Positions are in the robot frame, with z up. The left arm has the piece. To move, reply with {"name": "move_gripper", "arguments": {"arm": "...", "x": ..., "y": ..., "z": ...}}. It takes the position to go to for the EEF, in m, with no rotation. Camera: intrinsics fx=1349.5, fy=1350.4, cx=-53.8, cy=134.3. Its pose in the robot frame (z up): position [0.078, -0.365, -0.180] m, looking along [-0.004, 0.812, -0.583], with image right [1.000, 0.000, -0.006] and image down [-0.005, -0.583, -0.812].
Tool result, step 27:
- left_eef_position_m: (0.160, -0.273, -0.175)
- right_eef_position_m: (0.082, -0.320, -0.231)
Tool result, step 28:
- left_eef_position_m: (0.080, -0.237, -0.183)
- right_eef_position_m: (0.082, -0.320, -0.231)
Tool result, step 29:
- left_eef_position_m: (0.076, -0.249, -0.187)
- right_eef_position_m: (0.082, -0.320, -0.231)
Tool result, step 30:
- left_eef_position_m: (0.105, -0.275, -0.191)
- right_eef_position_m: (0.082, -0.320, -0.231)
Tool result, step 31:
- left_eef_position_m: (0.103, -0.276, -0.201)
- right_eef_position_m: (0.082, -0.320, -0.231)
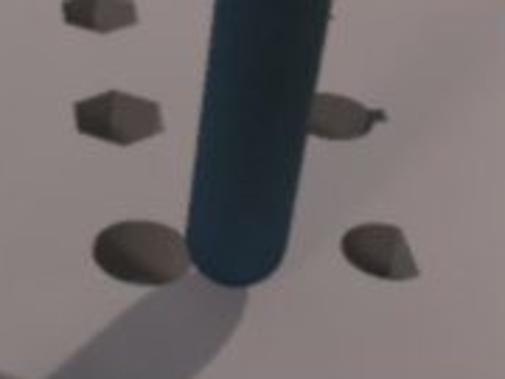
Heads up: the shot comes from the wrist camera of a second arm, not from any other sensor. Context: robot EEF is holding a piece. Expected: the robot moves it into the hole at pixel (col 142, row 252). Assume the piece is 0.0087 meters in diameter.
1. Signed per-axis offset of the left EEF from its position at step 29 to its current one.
(0.027, -0.027, -0.014)
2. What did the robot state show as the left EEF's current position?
(0.103, -0.276, -0.201)
